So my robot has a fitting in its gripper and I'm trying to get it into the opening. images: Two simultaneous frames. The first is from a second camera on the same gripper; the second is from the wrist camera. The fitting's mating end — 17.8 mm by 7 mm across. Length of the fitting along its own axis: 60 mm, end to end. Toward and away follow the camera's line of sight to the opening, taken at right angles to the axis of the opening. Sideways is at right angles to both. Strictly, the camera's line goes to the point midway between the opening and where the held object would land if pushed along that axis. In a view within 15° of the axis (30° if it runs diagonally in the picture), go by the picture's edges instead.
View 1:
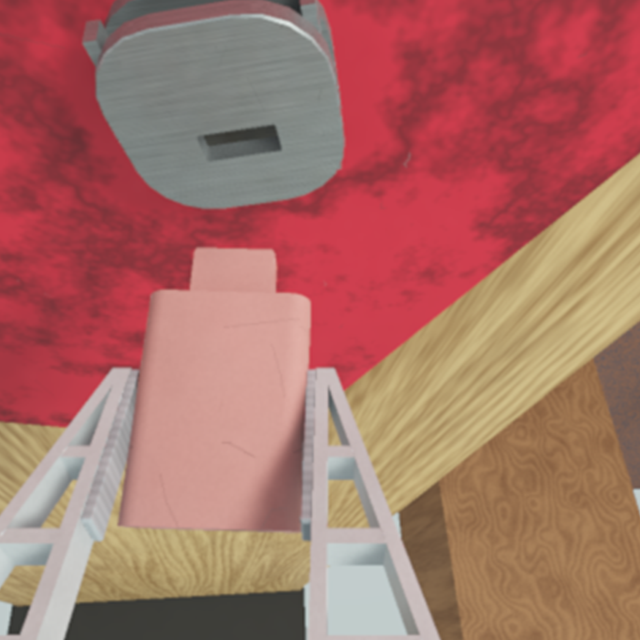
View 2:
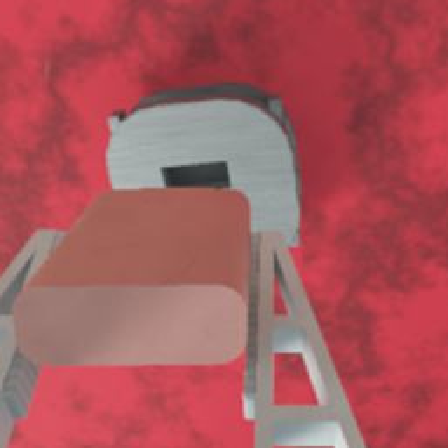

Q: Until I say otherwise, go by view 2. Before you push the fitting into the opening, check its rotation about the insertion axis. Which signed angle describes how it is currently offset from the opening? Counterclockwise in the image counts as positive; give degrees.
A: -7°

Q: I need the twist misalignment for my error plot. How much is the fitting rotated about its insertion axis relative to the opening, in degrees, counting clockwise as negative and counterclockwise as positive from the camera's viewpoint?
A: -7°

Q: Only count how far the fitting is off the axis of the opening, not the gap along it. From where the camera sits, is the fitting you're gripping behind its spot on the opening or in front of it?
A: In front

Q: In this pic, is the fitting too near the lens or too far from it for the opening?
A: Too near

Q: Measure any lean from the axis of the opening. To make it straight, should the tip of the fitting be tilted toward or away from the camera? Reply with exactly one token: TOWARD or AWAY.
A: TOWARD

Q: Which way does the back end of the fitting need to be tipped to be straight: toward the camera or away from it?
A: The back end needs to be tipped away from the camera.

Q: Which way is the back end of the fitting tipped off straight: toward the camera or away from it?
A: The back end is tipped toward the camera.
